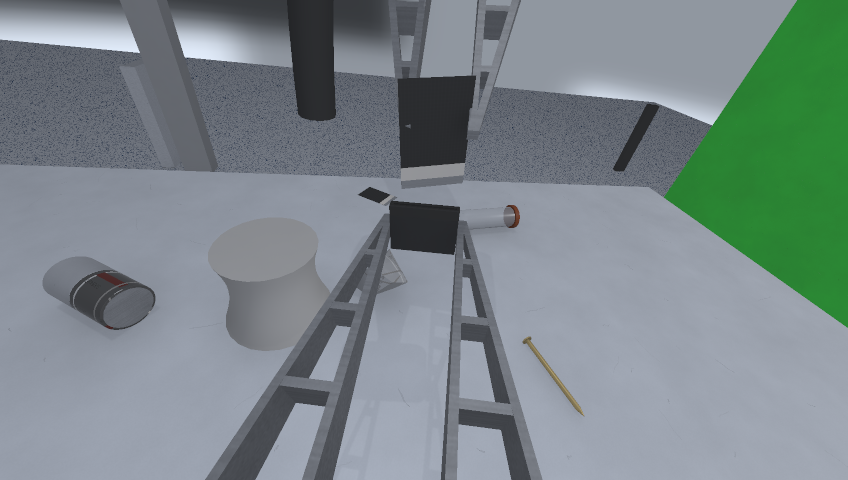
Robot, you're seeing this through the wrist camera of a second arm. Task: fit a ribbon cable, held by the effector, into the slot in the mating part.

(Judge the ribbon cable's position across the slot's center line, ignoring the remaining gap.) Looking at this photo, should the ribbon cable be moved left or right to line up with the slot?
It should be moved left.
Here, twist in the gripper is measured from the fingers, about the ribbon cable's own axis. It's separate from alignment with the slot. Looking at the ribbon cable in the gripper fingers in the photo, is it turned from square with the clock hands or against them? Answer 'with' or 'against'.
against
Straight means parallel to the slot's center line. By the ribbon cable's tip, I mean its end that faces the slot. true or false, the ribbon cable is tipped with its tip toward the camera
false
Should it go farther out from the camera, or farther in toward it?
Farther in toward the camera, 3.5 mm.
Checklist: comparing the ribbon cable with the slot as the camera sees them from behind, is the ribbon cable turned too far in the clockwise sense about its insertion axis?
No
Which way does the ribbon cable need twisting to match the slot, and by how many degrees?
Clockwise, 18°
